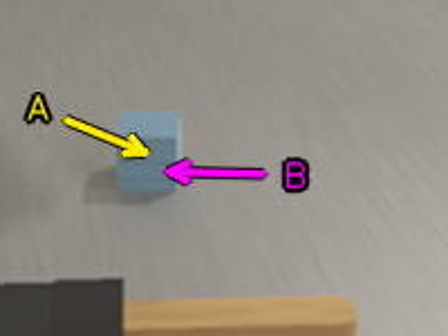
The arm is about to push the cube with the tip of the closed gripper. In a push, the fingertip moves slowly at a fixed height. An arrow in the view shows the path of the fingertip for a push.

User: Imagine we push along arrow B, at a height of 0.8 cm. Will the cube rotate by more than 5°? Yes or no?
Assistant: Yes
